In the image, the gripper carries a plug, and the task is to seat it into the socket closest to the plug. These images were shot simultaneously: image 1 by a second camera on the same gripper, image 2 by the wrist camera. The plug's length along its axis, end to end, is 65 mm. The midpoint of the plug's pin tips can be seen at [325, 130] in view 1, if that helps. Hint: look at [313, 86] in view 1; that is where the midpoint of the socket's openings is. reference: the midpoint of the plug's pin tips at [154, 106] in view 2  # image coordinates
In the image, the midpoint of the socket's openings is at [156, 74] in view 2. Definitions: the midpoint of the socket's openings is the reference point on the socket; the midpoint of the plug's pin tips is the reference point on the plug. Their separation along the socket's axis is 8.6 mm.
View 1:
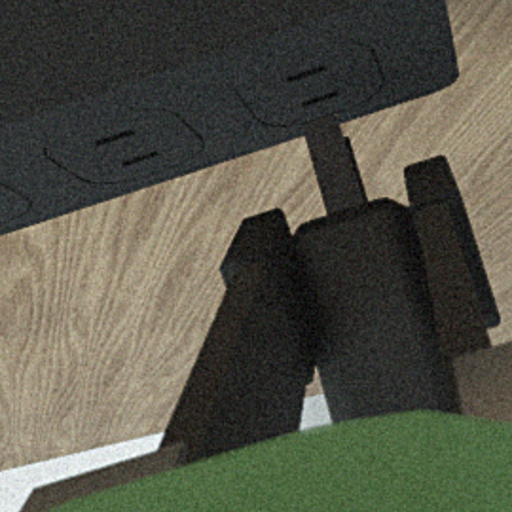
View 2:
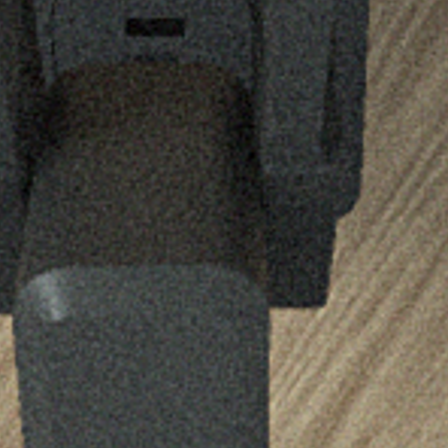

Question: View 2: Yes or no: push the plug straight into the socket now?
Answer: Yes. It's lined up and straight, so push it straight in.
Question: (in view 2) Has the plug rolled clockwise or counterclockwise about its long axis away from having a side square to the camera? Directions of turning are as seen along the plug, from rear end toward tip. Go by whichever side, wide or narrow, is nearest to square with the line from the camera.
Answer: counterclockwise
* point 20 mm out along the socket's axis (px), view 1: [342, 188]
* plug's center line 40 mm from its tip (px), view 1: [388, 345]
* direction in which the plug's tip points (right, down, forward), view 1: [-0.27, -0.92, 0.29]
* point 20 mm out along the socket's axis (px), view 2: [154, 148]
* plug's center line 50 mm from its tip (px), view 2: [148, 337]
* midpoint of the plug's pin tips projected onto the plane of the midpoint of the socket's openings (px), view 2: [155, 76]
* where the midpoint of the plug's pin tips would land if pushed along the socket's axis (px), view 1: [313, 87]
